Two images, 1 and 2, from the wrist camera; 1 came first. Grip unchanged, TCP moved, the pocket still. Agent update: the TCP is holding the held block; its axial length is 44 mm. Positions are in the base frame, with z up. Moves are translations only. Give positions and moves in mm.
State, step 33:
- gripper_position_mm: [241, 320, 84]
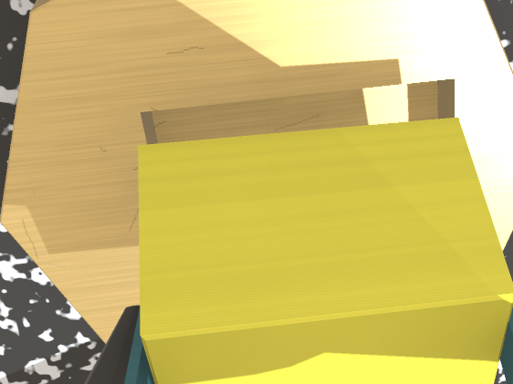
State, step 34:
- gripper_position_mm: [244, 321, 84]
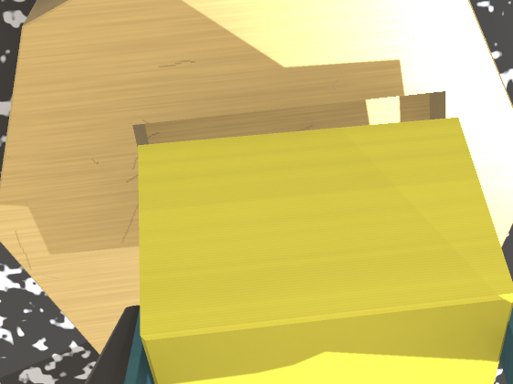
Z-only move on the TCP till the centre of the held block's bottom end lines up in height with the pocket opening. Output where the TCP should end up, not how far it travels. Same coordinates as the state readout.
[244, 321, 71]

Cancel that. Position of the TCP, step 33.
[241, 320, 84]
